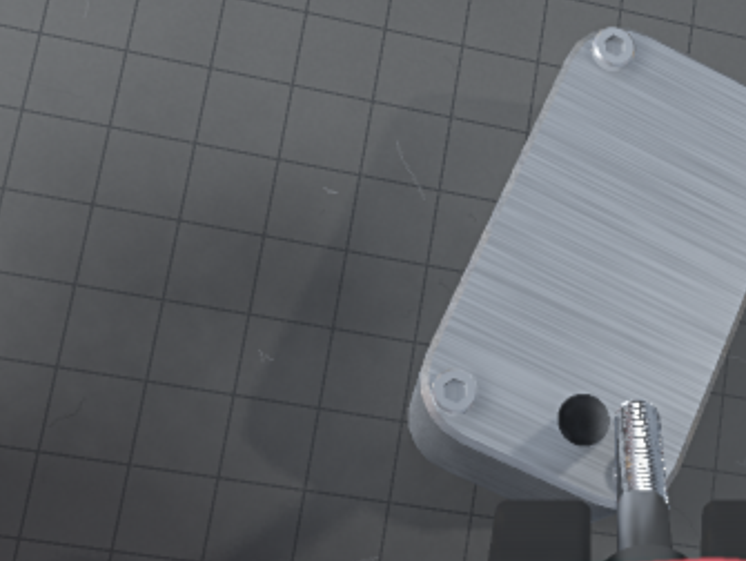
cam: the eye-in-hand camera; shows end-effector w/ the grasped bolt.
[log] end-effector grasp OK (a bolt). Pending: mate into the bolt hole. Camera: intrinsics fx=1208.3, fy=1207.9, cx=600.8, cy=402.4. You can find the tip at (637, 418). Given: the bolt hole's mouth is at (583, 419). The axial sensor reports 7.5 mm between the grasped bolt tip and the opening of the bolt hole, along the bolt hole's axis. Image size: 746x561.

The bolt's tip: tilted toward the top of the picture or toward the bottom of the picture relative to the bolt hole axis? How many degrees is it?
Up, 36.2 degrees
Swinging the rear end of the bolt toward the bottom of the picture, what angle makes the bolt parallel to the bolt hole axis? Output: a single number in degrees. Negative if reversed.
-36.2
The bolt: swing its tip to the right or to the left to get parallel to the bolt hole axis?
Left
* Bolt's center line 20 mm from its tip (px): (641, 498)
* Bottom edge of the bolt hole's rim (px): (583, 446)
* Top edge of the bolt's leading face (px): (637, 398)
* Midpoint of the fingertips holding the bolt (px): (645, 553)
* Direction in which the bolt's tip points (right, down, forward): [0.00, -0.44, 0.90]
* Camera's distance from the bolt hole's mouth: 16.1 cm
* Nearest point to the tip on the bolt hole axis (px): (595, 410)
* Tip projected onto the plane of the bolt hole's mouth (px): (624, 427)
